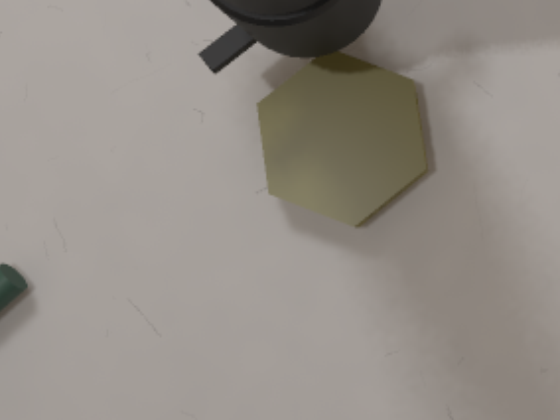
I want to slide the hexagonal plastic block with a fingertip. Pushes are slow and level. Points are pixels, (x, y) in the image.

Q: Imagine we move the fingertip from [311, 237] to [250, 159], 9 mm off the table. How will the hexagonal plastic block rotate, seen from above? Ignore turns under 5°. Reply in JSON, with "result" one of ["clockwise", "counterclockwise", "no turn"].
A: {"result": "clockwise"}
